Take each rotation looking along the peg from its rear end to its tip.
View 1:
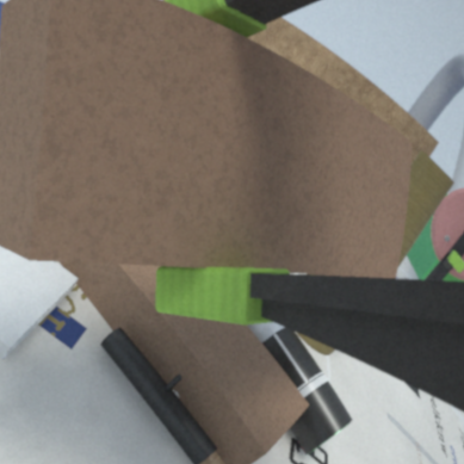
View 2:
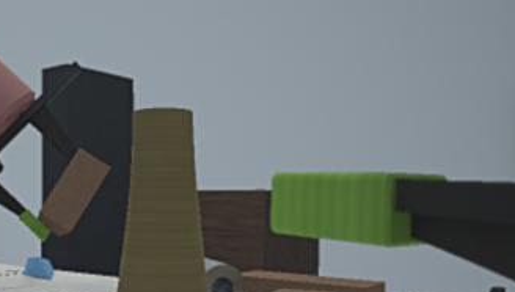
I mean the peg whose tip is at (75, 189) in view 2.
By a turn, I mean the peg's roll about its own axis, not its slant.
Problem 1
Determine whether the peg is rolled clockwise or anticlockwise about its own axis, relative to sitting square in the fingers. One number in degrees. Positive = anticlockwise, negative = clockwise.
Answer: -12

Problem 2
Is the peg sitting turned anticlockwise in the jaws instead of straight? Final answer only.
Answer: no
